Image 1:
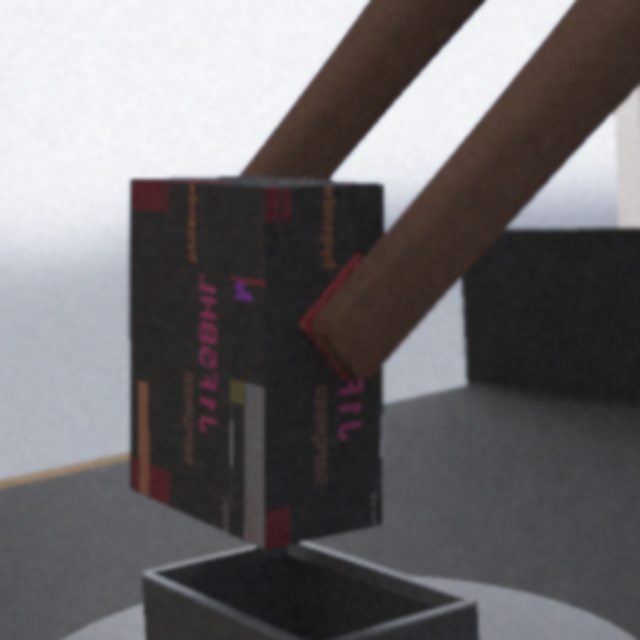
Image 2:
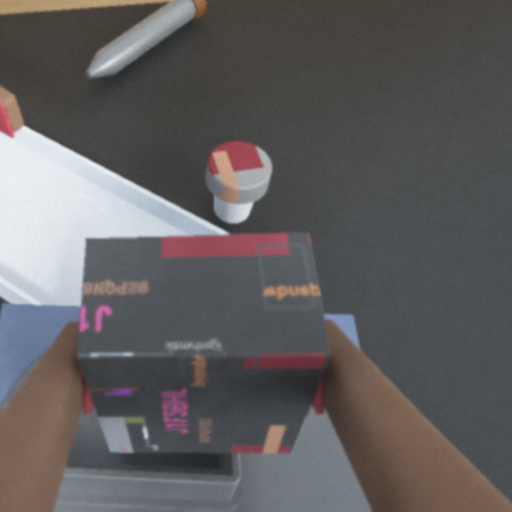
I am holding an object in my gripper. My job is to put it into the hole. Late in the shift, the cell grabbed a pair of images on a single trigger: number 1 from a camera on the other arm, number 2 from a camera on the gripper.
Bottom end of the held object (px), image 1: [250, 506]
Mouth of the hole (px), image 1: [300, 585]
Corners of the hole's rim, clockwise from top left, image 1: [166, 572], [286, 543], [449, 599], [316, 637]
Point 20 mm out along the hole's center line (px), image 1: [293, 469]
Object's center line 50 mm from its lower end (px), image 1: [250, 231]
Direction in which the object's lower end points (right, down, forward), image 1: [0.00, 1.00, 0.06]
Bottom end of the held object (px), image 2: [197, 401]
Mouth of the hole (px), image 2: [137, 411]
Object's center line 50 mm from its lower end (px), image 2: [198, 313]
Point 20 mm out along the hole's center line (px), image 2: [137, 381]
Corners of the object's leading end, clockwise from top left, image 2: [114, 355], [278, 354], [291, 454], [110, 452]
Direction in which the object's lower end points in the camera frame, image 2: [0.10, 0.62, 0.78]
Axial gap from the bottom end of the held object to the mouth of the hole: 0.0106 m
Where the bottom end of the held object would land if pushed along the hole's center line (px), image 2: [194, 416]
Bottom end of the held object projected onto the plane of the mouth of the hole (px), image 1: [253, 565]

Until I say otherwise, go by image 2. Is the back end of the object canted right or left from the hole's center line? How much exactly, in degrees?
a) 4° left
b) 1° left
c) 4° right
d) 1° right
a

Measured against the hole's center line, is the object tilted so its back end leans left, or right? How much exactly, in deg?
Left, 4°

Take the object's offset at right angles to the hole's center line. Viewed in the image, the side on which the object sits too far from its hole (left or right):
Right

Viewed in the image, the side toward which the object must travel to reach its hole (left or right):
Left

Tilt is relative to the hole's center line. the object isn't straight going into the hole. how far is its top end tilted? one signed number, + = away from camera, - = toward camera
-2°

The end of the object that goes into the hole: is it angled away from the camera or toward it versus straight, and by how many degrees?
Away from the camera, 2°

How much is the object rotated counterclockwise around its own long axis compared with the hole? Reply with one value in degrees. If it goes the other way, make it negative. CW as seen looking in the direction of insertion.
1
